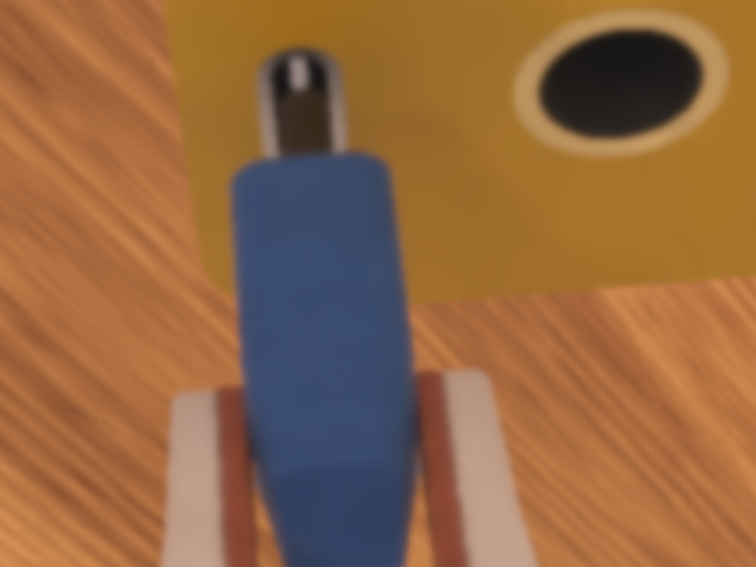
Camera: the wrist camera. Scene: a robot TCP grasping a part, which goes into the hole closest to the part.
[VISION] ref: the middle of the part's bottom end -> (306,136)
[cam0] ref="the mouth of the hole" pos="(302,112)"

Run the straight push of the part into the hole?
Yes. It's lined up and straight, so push it straight in.
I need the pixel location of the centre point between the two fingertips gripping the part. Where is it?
(330,403)
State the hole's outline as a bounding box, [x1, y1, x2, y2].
[270, 56, 333, 165]
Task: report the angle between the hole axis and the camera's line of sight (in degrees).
48°
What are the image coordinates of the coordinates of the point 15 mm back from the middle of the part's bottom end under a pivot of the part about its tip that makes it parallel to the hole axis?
(326,358)
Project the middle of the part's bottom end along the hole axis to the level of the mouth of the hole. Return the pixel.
(304,113)
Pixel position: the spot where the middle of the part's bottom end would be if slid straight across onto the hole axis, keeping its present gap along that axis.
(304,135)
